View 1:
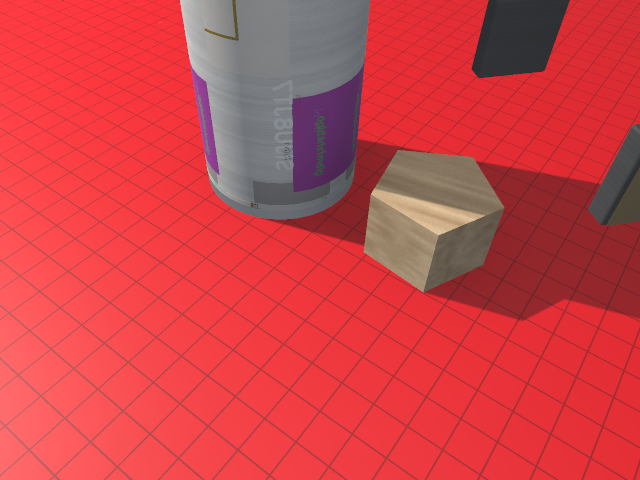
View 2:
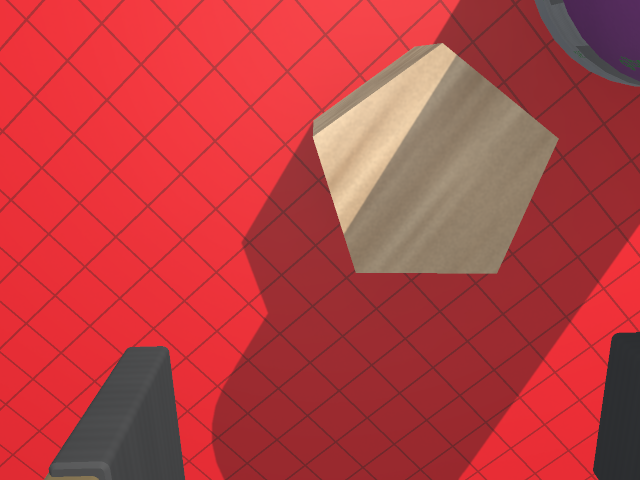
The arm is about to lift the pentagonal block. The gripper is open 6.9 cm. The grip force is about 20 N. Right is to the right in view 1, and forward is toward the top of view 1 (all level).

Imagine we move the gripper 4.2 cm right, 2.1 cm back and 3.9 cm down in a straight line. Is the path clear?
Yes.
